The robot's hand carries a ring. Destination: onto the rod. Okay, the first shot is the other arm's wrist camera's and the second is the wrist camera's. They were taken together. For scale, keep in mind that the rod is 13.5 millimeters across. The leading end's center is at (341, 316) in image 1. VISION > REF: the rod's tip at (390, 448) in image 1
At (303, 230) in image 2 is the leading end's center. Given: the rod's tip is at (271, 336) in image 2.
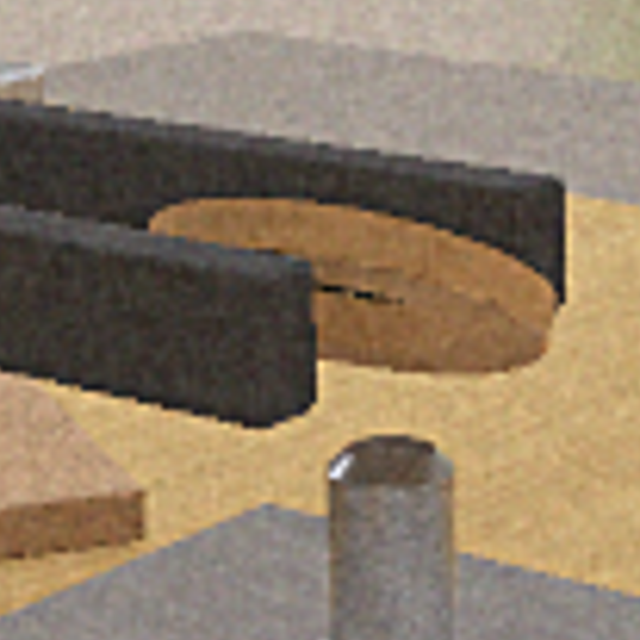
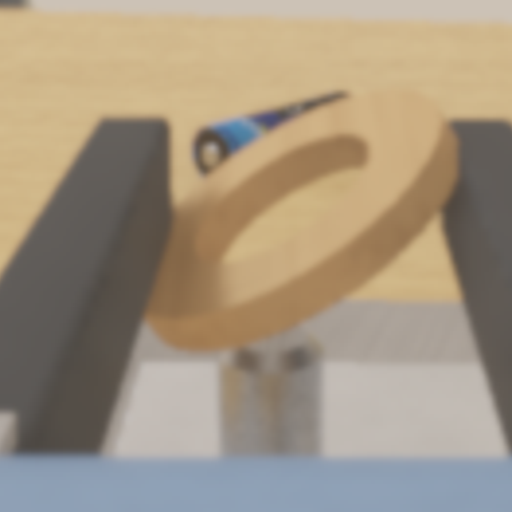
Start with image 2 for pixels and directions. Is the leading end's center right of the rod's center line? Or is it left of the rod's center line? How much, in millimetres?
4.0 mm right
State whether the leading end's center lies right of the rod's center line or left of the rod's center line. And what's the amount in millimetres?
4.0 mm right
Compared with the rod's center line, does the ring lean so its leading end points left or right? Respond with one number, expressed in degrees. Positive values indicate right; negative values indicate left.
30
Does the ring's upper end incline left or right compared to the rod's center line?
left
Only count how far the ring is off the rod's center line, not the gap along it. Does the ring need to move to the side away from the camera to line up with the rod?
Yes
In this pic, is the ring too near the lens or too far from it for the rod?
Too near
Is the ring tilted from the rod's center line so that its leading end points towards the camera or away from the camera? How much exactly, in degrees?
9 degrees away
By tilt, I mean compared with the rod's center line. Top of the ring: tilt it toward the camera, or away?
Away
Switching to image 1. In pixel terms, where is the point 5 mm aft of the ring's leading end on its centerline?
(350, 270)
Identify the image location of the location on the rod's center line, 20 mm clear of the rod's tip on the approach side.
(388, 262)
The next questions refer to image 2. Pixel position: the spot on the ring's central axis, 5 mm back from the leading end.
(282, 197)
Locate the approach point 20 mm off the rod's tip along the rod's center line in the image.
(270, 179)
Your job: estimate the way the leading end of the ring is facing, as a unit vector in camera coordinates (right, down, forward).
[0.48, 0.78, 0.40]
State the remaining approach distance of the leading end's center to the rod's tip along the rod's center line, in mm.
14.7 mm
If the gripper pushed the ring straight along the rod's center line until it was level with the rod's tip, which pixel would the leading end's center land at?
(303, 345)
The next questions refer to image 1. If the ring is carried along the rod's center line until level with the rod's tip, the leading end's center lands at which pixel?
(343, 453)
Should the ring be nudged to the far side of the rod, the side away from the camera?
Yes
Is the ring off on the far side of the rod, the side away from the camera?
No
